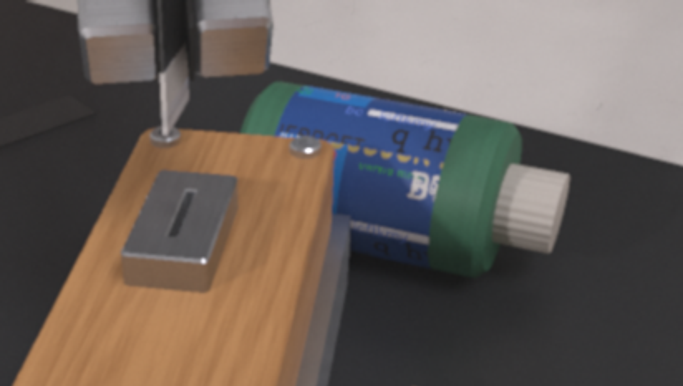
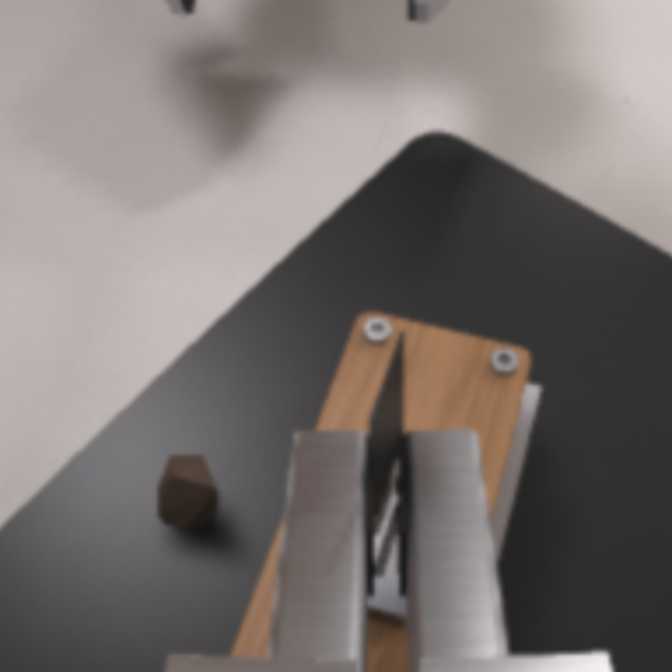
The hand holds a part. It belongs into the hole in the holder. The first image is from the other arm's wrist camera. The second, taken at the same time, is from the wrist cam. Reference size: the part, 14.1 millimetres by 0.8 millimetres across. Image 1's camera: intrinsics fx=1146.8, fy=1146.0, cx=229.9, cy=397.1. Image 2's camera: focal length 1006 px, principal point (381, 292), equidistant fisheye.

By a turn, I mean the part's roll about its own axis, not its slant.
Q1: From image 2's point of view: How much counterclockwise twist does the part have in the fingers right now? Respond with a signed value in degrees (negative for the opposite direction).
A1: -17.7

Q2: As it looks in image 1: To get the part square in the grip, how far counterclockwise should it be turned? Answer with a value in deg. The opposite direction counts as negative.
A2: +17.7

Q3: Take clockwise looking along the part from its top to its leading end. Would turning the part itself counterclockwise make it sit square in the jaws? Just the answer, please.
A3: Yes

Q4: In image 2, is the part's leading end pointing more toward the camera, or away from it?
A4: Away

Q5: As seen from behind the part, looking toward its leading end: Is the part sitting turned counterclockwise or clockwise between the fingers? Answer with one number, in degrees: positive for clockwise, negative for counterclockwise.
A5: +17.7
